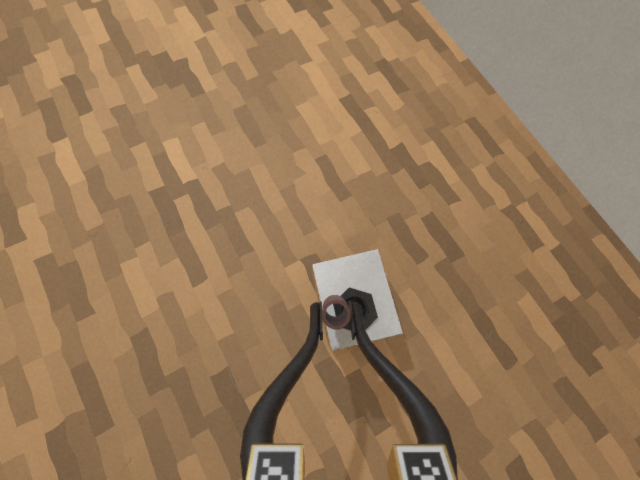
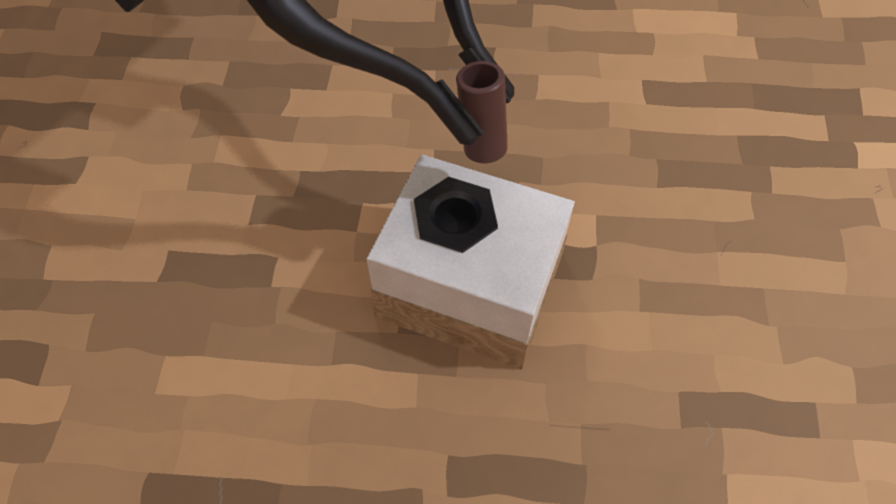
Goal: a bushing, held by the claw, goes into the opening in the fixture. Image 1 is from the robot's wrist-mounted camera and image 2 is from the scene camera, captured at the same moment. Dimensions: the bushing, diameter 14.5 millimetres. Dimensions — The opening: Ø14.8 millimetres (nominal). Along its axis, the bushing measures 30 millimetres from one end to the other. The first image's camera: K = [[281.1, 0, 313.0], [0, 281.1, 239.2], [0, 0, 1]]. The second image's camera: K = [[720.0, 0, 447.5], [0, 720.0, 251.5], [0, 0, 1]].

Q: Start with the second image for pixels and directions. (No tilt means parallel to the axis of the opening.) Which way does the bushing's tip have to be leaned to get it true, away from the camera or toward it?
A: Away

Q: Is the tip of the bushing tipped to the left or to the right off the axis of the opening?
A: Right

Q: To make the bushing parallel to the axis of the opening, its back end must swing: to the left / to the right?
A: Right

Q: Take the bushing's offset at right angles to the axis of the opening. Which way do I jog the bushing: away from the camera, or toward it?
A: toward

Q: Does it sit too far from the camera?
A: Yes.

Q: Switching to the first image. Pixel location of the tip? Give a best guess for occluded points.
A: [334, 307]

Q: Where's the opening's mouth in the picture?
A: [355, 310]

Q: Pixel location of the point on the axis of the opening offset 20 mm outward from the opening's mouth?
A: [359, 310]

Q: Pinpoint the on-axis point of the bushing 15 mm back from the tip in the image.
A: [335, 310]

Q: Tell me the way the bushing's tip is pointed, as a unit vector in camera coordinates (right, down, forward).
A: [0.05, 0.11, 0.99]

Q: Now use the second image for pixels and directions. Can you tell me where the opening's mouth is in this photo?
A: [455, 212]

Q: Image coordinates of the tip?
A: [485, 147]

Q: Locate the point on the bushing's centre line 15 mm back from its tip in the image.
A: [483, 113]

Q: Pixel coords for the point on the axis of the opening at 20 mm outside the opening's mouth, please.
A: [456, 177]

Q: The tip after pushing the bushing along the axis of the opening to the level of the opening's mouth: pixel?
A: [482, 186]

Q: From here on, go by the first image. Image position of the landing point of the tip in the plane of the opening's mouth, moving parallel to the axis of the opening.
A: [333, 307]

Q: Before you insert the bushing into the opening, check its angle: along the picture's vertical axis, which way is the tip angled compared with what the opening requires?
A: Up

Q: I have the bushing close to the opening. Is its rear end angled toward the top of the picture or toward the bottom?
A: Bottom
